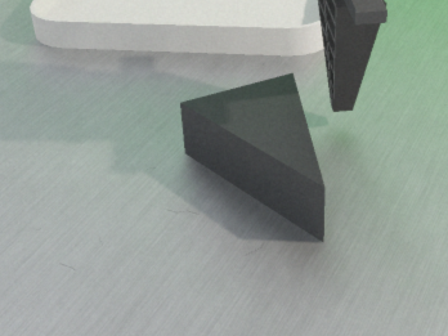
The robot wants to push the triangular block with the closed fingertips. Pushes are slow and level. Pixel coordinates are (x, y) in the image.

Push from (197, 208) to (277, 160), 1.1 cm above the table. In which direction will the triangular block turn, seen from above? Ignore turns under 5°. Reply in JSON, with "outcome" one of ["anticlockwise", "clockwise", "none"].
{"outcome": "anticlockwise"}

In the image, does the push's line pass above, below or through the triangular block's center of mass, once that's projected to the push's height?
Below it

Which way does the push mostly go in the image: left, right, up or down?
right
